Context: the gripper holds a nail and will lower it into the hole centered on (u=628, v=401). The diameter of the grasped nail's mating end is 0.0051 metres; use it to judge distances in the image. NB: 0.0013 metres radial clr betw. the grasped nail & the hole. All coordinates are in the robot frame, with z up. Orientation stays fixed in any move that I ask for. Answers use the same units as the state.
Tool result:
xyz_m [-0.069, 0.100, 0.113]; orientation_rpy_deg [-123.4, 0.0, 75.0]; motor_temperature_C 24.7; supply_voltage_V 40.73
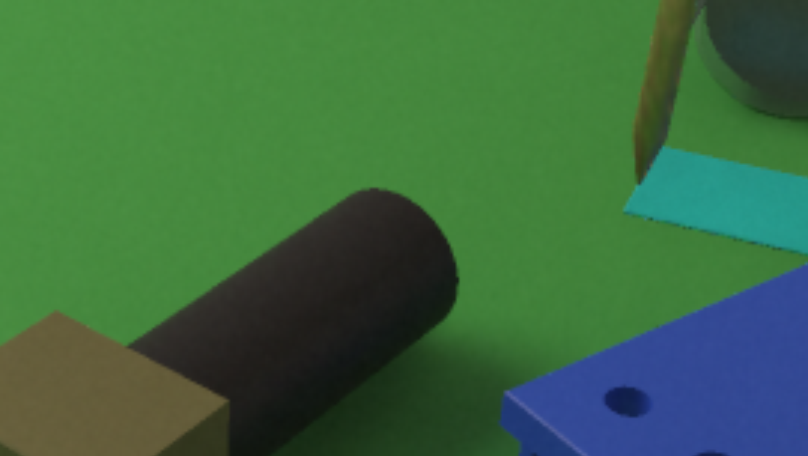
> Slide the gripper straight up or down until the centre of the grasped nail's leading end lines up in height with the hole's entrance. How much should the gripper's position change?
[0.000, 0.000, -0.037]
